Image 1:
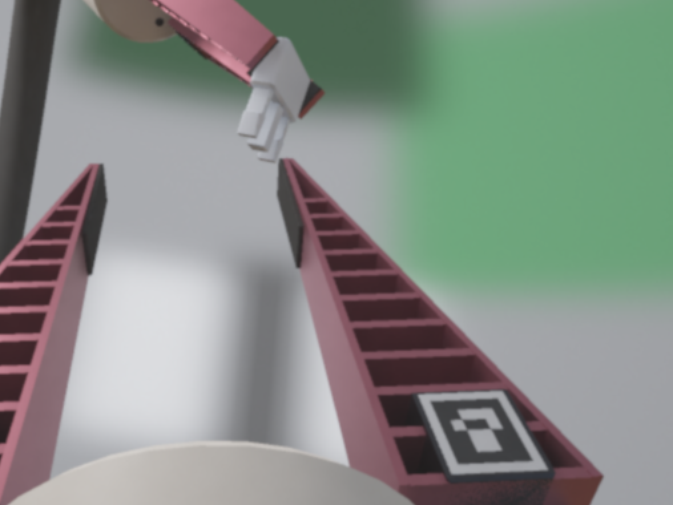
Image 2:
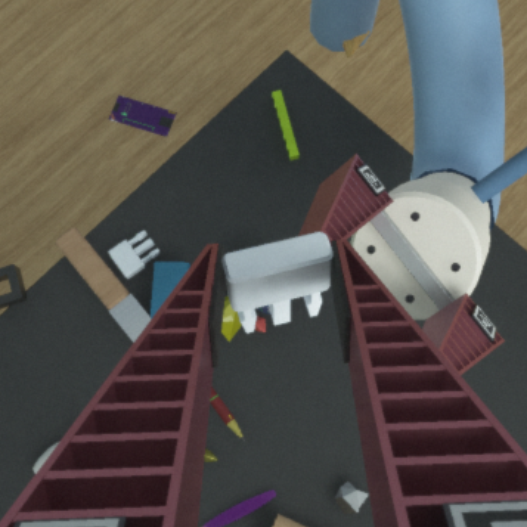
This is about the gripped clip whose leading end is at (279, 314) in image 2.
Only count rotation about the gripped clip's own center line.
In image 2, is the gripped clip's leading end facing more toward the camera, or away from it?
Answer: away
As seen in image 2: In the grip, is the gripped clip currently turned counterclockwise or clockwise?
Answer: counterclockwise
